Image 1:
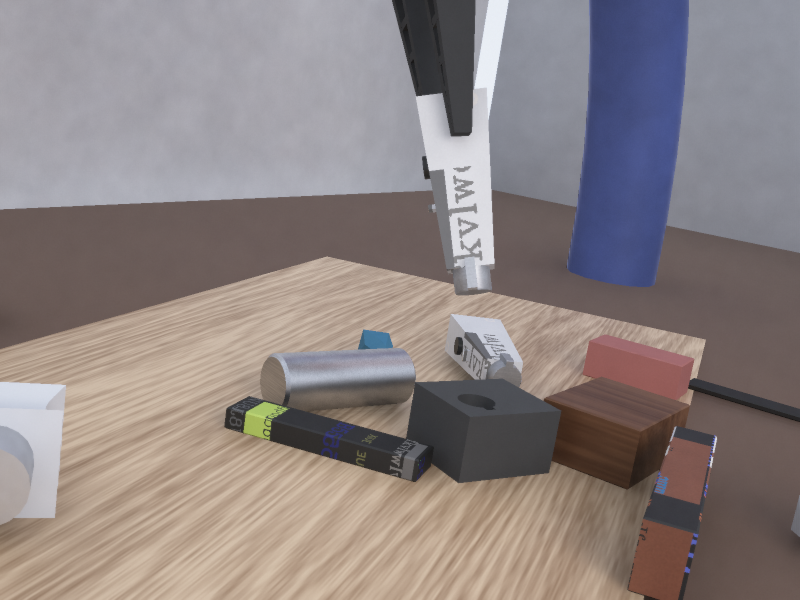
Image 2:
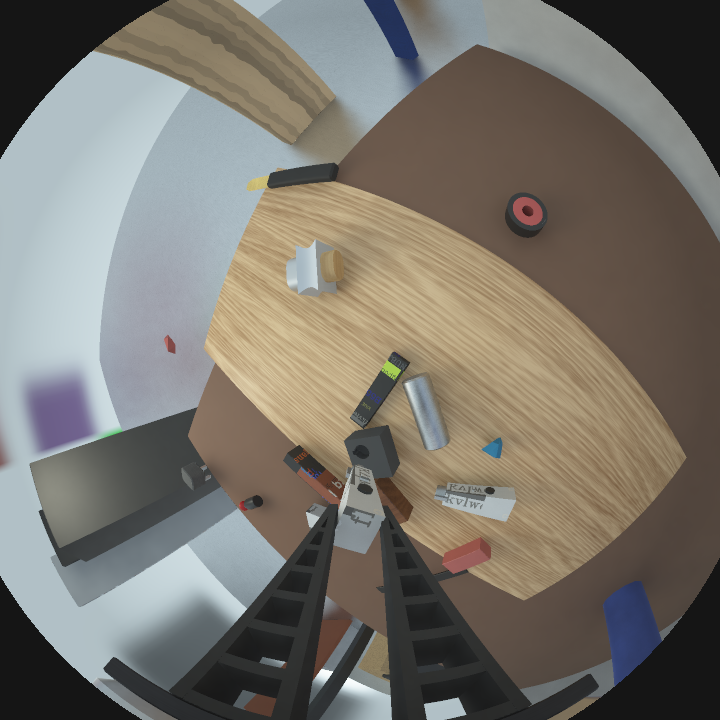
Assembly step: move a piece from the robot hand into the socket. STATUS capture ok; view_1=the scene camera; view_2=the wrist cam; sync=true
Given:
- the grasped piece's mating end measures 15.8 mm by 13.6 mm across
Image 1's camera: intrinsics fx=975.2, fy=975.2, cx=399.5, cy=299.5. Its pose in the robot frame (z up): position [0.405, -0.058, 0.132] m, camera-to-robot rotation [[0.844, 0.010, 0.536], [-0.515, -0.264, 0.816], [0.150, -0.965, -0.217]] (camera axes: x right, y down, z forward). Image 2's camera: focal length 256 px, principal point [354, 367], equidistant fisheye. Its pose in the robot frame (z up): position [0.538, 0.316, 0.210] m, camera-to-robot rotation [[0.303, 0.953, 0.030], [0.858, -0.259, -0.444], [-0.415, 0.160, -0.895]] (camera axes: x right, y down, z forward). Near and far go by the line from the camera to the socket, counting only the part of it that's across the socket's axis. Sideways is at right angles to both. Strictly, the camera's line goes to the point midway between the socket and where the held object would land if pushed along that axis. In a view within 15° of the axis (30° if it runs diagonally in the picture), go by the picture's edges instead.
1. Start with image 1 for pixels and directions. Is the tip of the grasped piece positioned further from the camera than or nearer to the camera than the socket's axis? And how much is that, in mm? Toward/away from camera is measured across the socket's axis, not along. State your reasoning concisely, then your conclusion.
Image 1: tip at [473, 292], socket at [476, 400]
Image 2: tip at [358, 472], socket at [361, 452]
Let g be the gap along the axis, d the offset away from image 1's camera, and s the offset to the right in image 1
s ≈ -7.8 mm
In image 1 it looks 38.4 mm out along the axis: 0.95 g + 0.3 d = 38.4
In image 2 it looks 8.5 mm across the axis (right is positive): 0.96 d + 0.28 s = 8.5
Solving: g = 36.9 mm, d = 11.1 mm
Final answer: 11.1 mm further

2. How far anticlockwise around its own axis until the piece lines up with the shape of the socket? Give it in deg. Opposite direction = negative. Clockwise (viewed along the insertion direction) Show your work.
Across its tip, its midline runs from [456, 294] to [491, 290]
Matched to the socket, that would run from [459, 292] to [487, 292]
So it's rolled about 38° clockwise
Final answer: 38

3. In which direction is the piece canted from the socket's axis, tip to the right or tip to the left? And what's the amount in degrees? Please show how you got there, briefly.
Tip at [473, 292]
50 mm back along its center line: [458, 159]
If it were straight, that would be at [497, 155]
The difference has a component of 38.3 px to the left
At about 2.76 px/mm, that's 38.3 / 2.76 = 13.9 mm
Its rear end leans asin(13.9 / 50) = 16° that way, so its tip points to the right
Final answer: 16° right

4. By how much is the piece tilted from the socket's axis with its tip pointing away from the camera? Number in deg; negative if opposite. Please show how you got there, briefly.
If it were straight, the piece would be seen about 79° from end-on
It's seen about 97° from end-on
Its rear end leans 97 - 79 = 18° further from the camera, so its tip points nearer to the camera
Final answer: -18
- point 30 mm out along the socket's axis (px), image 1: [490, 320]
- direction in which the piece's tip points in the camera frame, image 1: [0.10, 0.99, -0.13]
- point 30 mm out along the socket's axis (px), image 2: [346, 468]
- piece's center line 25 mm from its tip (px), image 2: [357, 487]
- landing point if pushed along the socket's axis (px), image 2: [375, 451]
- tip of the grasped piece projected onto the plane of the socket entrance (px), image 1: [457, 387]

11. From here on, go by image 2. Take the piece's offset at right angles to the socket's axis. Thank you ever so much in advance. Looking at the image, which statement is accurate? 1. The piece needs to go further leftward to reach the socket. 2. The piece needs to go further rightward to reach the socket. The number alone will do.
1

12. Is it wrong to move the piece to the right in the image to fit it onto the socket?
Yes
